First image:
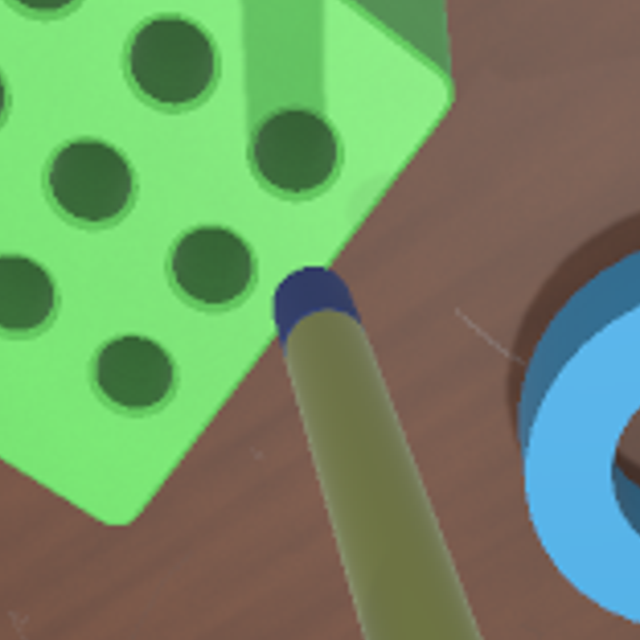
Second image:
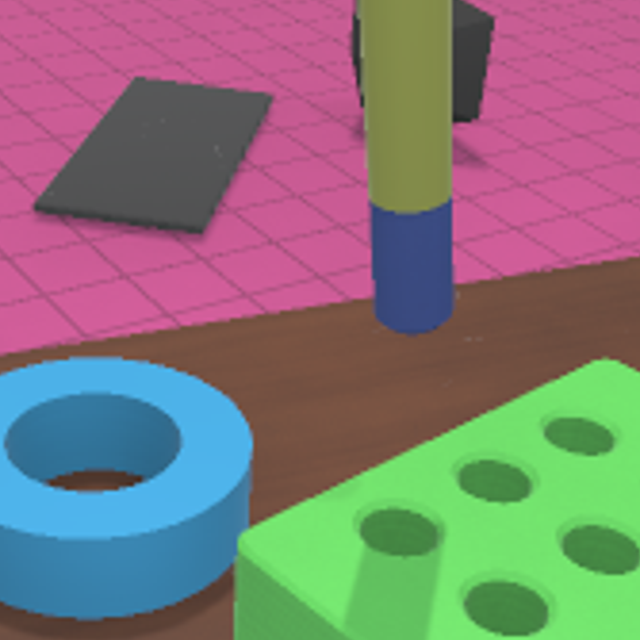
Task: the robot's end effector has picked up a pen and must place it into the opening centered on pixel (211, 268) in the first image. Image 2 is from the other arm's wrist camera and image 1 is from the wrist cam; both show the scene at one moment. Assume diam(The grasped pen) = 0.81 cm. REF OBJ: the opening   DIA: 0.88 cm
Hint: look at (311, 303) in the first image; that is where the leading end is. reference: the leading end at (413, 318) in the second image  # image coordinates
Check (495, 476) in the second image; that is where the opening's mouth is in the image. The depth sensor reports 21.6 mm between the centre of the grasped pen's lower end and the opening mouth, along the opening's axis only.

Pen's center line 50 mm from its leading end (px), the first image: (377, 503)
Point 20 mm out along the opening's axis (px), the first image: (201, 347)
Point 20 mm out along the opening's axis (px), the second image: (524, 323)
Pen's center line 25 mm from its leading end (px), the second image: (407, 82)
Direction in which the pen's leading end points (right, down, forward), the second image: [0.07, 0.74, 0.67]
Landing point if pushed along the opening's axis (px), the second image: (391, 486)
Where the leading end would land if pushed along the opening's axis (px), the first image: (314, 220)

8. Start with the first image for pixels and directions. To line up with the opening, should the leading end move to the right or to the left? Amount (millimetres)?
Left, 10.7 mm

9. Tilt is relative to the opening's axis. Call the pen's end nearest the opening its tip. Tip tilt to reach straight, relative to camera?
5.9° toward the camera.

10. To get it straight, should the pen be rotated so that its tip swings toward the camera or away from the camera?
Toward the camera

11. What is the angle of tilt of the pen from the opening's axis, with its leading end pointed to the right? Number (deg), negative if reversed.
-6.7

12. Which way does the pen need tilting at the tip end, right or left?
Right

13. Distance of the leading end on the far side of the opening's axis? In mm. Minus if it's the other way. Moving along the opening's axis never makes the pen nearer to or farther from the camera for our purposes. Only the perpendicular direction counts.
-6.8

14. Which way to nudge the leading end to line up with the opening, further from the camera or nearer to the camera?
Further
